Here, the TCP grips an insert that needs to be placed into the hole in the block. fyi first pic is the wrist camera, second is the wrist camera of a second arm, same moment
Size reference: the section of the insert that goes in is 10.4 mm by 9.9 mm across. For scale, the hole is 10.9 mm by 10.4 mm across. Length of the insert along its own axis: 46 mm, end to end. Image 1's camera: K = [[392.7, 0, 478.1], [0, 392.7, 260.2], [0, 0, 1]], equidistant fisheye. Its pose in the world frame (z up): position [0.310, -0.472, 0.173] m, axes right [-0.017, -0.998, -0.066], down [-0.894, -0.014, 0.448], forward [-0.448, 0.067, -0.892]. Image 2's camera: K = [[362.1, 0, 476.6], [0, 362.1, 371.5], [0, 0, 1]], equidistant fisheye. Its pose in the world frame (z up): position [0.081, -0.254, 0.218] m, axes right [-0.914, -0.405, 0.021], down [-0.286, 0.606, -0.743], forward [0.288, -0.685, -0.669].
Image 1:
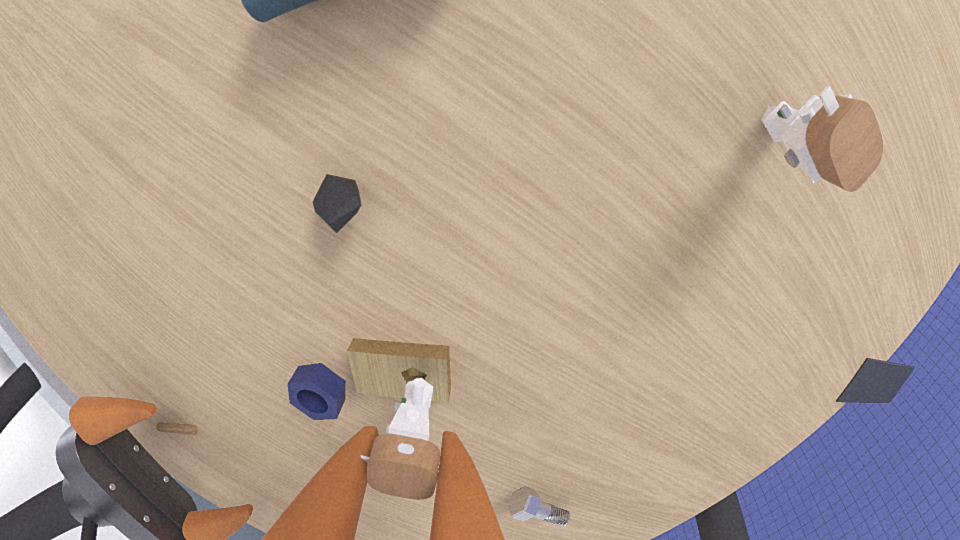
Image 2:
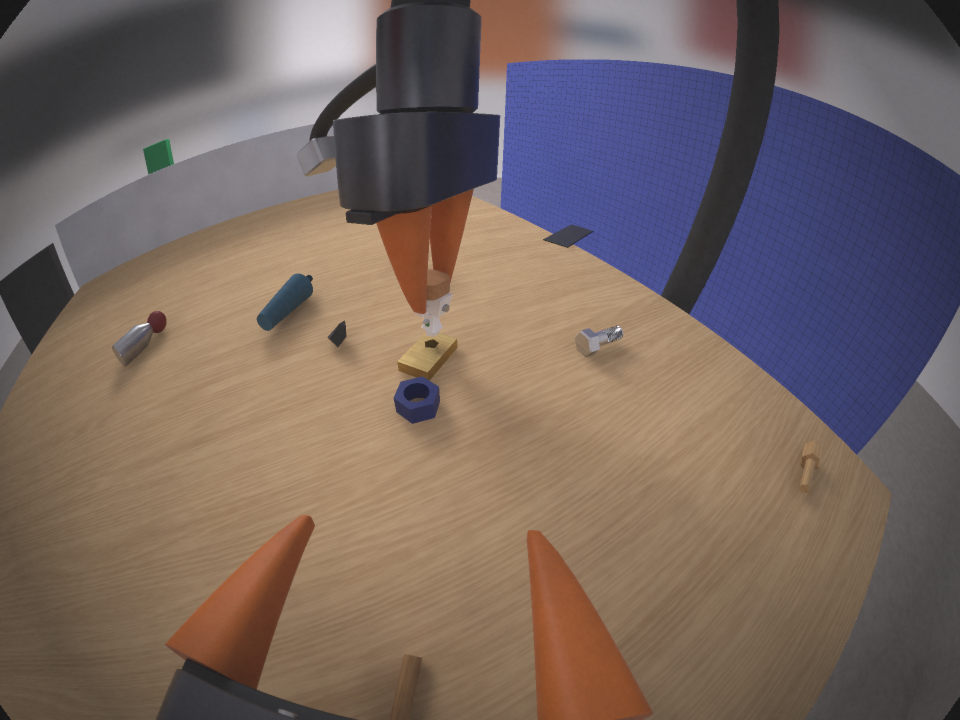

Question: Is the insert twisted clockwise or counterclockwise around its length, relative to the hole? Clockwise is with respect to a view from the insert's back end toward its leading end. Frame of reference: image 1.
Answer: Clockwise

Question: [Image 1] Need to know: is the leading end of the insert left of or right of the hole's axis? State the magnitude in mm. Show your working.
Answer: Leading end at [420, 386], hole at [414, 377]
Gap along the axis ≈ 6.6 mm
Pushed straight in, it lands at [423, 375]
Its miss has a component of 8.3 px right
Scale that way ≈ 2.37 px/mm
Offset = 8.3 / 2.37 = 3.5 mm
Answer: 3.5 mm right

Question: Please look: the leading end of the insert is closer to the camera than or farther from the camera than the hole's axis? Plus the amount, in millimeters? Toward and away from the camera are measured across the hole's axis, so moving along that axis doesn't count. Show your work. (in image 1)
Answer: Image 1: leading end at [420, 386], hole at [414, 377]
Image 2: leading end at [432, 333], hole at [431, 343]
Let g be the gap along the axis, d the offset away from image 1's camera, and s the offset to the right in image 1
s ≈ 3.5 mm
In image 1 it looks 3.2 mm out along the axis: 0.71 g + 0.7 d - 0.01 s = 3.2
In image 2 it looks 7.6 mm out along the axis: 0.79 g - 0.46 d + 0.4 s = 7.6
Solving: g = 6.6 mm, d = -2.1 mm
Answer: 2.1 mm closer

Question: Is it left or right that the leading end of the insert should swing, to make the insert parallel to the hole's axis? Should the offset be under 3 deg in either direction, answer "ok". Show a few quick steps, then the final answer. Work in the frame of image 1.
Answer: Leading end at [420, 386]
30 mm back along its center line: [408, 444]
If it were straight, that would be at [405, 444]
The difference has a component of 2.8 px right
At about 2.84 px/mm, that's 2.8 / 2.84 = 1.0 mm
Its back end leans asin(1.0 / 30) = 2° that way, so its leading end points left
Answer: ok
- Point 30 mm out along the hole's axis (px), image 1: [398, 431]
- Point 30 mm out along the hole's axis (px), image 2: [429, 309]
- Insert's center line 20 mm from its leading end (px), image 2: [431, 309]
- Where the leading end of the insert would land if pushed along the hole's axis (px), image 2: [432, 340]
